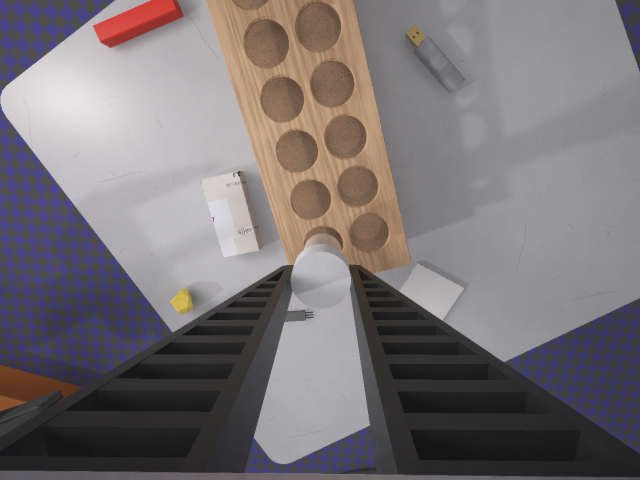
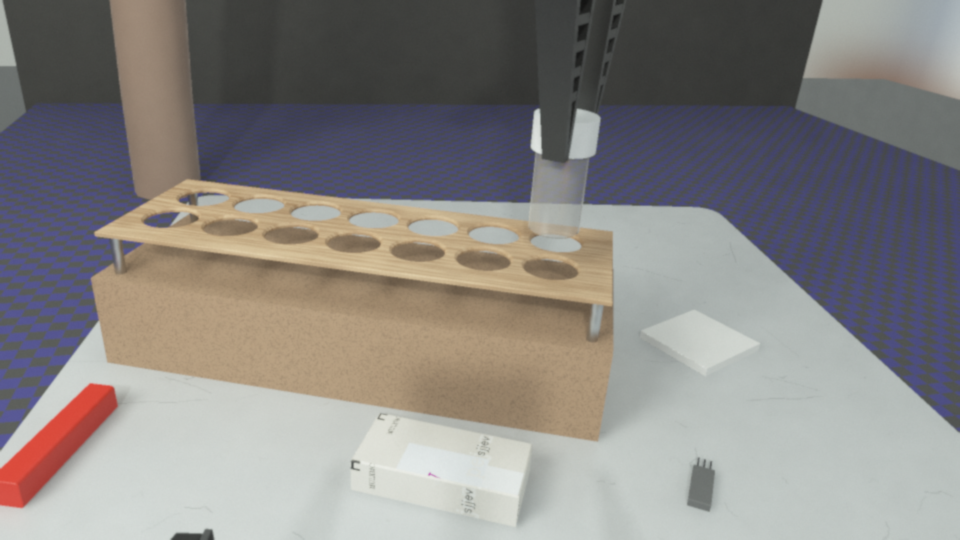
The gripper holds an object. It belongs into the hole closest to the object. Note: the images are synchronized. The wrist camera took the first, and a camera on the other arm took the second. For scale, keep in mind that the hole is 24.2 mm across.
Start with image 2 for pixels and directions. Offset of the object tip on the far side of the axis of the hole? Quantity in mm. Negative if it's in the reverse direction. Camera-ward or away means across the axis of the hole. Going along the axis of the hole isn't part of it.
0

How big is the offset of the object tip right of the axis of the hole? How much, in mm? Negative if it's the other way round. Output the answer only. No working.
-1

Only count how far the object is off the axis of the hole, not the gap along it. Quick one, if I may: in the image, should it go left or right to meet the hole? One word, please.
right

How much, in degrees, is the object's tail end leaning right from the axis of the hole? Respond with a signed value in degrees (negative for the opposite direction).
0
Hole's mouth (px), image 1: (324, 245)
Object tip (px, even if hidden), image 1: (322, 251)
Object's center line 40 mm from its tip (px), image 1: (321, 273)
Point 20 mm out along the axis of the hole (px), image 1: (323, 253)
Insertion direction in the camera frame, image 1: [0.02, -0.23, 0.97]
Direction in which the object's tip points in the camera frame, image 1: [0.02, -0.23, 0.97]
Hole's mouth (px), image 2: (551, 266)
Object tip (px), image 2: (553, 229)
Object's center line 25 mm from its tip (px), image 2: (560, 173)
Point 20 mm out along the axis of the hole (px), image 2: (556, 224)
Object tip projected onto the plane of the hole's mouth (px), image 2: (549, 266)
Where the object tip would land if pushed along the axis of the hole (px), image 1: (323, 244)

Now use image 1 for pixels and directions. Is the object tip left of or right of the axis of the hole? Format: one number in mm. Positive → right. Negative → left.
-1

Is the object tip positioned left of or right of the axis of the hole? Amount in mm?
Left, 1 mm
